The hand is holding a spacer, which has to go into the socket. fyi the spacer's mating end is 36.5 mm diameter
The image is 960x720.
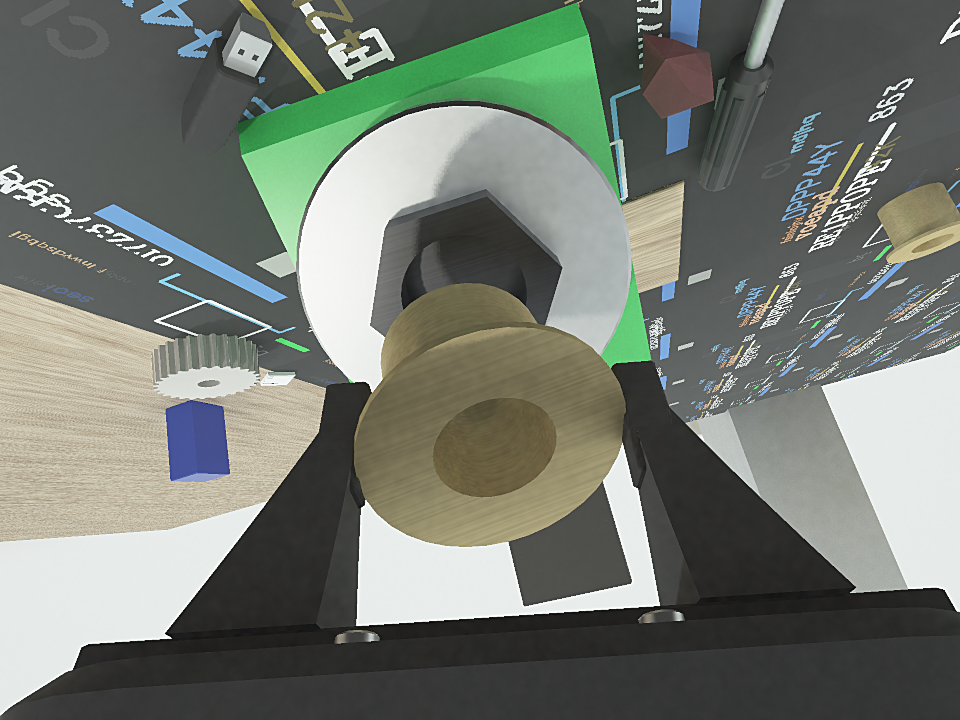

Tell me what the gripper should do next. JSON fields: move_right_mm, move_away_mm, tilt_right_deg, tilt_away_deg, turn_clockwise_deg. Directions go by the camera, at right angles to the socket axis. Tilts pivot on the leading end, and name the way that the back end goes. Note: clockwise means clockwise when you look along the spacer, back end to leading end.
{"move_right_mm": 0.1, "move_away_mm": 2.2, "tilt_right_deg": -11, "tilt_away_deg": -4, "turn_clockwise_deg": 0}

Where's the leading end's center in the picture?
(462, 358)

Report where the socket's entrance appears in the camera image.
(464, 297)

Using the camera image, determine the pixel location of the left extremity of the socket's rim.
(401, 296)

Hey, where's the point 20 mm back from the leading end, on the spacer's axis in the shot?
(481, 410)

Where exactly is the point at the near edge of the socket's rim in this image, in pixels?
(465, 235)

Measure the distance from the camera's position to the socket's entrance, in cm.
16.8 cm

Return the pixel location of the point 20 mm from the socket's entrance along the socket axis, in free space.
(463, 324)

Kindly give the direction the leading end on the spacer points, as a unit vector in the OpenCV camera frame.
[-0.21, -0.51, 0.83]

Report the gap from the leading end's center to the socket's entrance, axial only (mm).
44.0

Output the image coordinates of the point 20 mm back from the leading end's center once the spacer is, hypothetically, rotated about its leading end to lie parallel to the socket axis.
(462, 405)

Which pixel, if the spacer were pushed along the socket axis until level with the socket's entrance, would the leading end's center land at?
(463, 290)

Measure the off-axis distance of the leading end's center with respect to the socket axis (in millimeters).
2.2
